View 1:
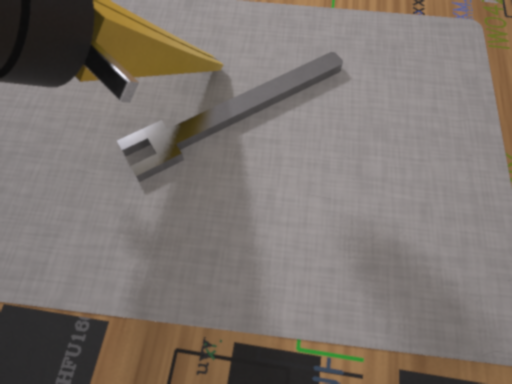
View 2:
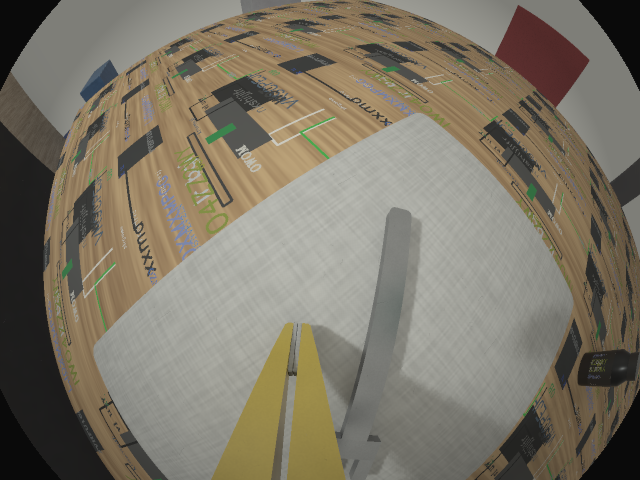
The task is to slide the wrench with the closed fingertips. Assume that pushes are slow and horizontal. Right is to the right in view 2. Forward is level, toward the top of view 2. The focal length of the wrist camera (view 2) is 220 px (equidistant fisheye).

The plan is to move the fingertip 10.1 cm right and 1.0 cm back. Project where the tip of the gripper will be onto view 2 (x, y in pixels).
(469, 328)

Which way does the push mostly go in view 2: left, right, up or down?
right

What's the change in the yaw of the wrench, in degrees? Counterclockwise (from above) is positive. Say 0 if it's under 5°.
-45

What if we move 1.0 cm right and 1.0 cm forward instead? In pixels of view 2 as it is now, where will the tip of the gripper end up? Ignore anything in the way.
(317, 306)

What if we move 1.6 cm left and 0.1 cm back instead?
(266, 326)
